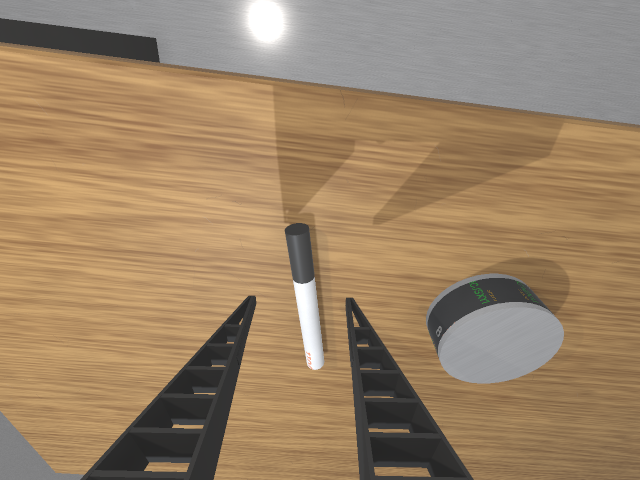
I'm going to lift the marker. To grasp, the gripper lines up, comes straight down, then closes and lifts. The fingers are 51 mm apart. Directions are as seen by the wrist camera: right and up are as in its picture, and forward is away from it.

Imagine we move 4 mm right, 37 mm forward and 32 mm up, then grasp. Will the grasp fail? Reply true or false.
false

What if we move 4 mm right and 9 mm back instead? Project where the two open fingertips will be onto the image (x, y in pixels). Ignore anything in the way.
(260, 302) and (354, 304)

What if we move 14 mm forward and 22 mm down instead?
(261, 330) and (343, 332)

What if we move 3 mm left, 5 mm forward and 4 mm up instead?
(253, 291) and (340, 293)

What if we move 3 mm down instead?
(256, 304) and (345, 306)

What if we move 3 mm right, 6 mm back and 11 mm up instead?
(259, 281) and (351, 283)

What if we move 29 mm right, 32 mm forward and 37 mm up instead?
(309, 235) and (384, 237)

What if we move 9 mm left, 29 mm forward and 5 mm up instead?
(252, 283) and (328, 285)

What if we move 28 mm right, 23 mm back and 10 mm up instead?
(303, 289) and (407, 291)
